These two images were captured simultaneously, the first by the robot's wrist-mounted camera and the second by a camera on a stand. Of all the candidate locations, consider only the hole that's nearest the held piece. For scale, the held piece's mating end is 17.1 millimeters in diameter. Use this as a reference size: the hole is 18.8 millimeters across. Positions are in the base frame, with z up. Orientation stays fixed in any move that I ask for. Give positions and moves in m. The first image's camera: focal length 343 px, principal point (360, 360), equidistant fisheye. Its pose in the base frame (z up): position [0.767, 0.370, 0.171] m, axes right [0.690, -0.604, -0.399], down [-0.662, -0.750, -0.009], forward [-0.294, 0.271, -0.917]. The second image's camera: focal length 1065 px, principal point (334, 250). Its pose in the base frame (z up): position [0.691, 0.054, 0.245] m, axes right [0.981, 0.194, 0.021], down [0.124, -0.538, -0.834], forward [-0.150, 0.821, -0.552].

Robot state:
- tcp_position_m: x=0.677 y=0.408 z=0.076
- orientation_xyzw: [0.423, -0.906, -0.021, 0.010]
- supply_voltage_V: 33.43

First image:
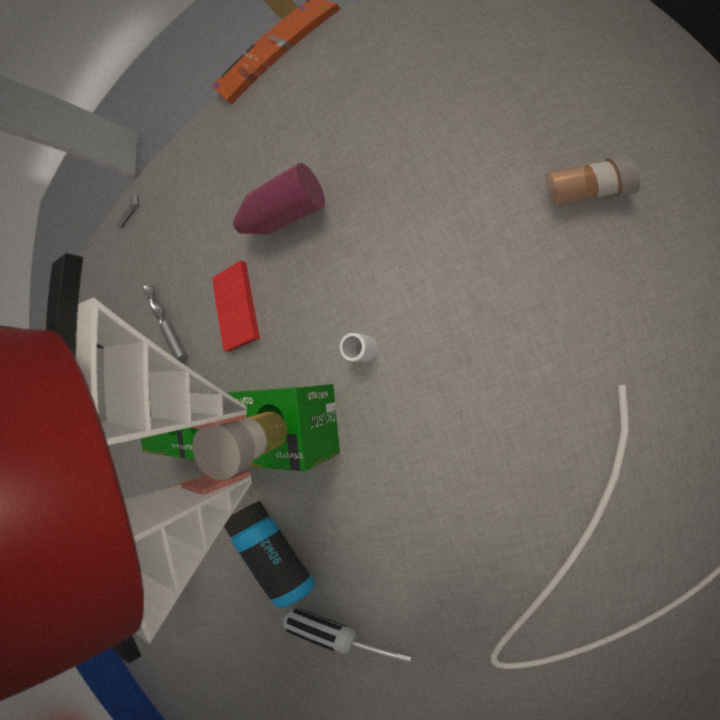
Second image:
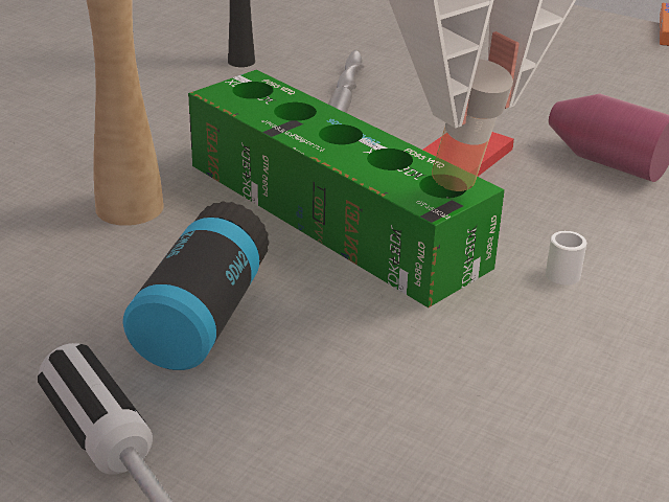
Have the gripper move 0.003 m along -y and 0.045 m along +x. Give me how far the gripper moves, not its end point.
x=0.045 y=-0.003 z=0.000
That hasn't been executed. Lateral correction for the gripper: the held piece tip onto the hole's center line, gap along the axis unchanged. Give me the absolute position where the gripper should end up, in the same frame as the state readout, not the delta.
x=0.673 y=0.413 z=0.076
